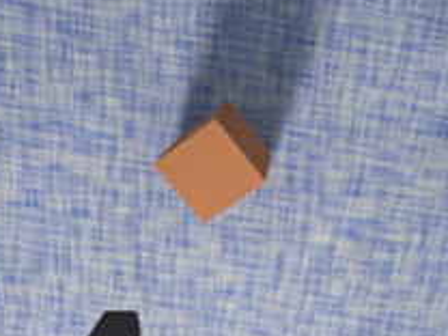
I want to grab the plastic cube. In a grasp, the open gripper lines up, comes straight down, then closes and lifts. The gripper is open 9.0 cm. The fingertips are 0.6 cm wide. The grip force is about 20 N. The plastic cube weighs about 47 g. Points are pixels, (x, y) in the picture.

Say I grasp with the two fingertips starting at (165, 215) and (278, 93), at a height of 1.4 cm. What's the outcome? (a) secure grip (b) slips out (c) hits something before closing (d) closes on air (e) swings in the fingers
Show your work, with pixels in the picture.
Way in: clear.
The fingers overlap it by 2.3 cm from their tips.
Width at the pads: 3.8 cm
Once gripped, the pads press on it about 10° from head-on.
Weight: about 47 g
Center of mass: (216, 160), 0.1 cm horizontally from the middle of where it's gripped
The pads can hold that.
Answer: a
